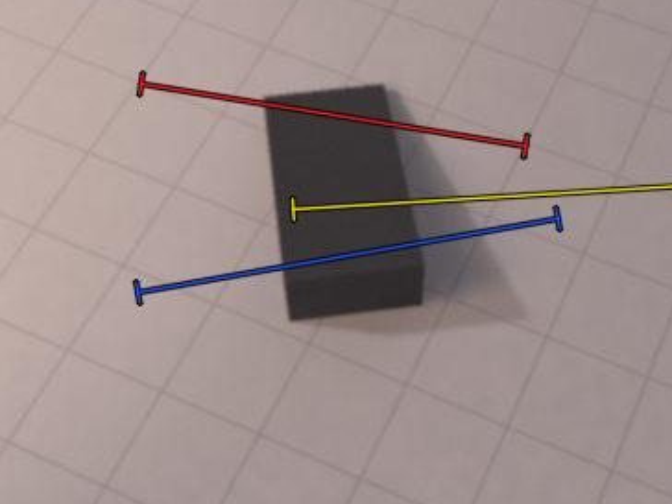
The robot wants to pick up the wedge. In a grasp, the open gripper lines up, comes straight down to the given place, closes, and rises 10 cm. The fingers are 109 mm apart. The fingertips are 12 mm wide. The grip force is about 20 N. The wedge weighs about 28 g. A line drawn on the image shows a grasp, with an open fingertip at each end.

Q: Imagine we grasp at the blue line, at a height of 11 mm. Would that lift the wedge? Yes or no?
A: Yes
